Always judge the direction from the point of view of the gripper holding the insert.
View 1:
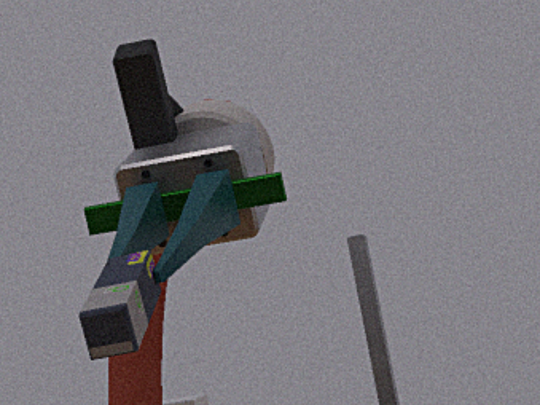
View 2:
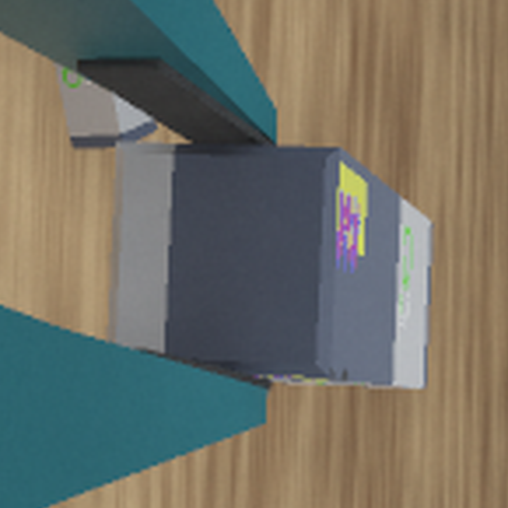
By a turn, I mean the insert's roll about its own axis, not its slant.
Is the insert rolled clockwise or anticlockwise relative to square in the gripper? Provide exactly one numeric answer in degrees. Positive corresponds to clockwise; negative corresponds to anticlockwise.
1
